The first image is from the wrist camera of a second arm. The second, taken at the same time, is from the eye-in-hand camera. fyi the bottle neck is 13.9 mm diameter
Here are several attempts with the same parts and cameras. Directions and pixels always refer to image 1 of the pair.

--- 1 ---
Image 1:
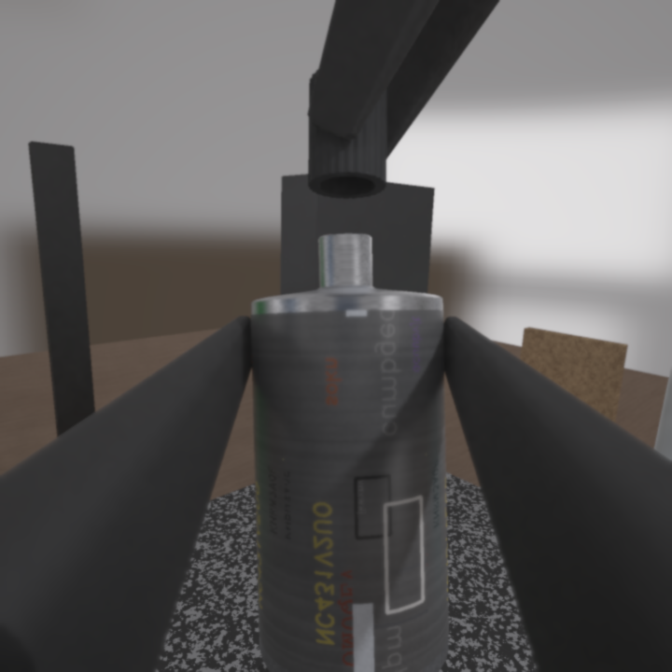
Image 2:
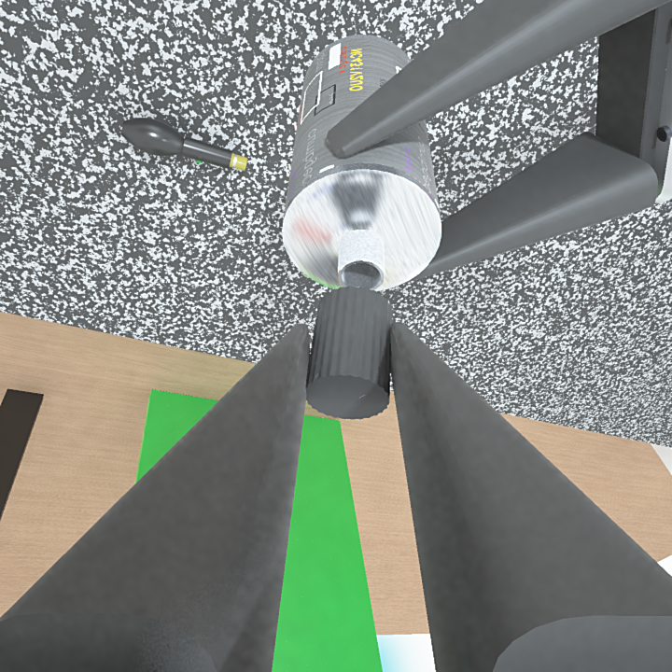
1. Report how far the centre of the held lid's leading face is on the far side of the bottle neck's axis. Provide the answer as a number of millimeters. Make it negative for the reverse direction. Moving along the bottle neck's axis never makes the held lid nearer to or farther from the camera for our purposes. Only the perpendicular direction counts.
1.5
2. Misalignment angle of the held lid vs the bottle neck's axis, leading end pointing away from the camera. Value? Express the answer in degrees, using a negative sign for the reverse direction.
-3.6
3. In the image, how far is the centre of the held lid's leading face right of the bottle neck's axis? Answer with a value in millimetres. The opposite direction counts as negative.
0.9
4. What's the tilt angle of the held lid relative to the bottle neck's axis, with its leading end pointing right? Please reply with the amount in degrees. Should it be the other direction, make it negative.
-1.6
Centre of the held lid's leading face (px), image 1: (347, 186)
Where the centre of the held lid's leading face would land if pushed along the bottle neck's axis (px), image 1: (348, 238)
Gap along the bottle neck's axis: 13.8 mm

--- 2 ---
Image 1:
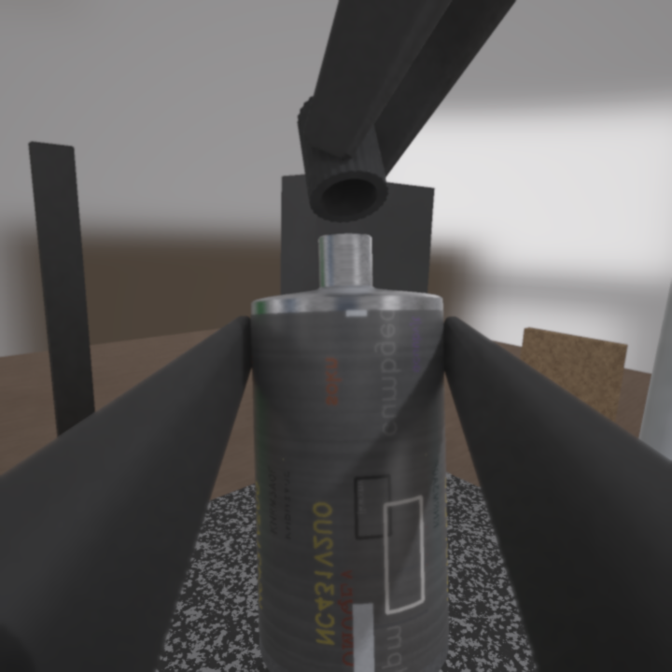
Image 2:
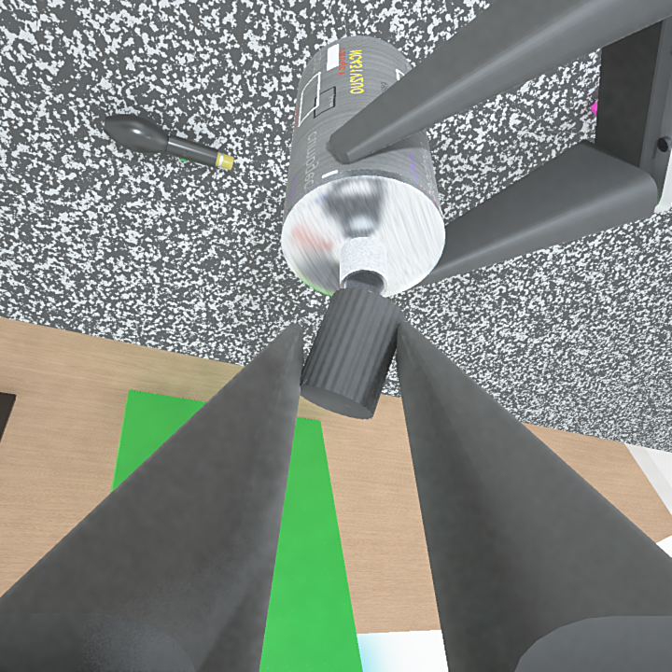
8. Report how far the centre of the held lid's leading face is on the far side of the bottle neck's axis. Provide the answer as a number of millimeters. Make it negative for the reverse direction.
-1.4
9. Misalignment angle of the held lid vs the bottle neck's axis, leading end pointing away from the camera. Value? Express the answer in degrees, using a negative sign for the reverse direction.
-23.6
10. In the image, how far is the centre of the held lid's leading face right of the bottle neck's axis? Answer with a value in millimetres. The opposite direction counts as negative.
1.3
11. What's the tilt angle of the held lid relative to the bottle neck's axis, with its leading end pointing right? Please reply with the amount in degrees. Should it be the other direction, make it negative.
7.7
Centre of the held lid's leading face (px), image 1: (349, 198)
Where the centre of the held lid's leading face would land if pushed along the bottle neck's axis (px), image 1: (349, 236)
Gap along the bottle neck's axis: 9.9 mm
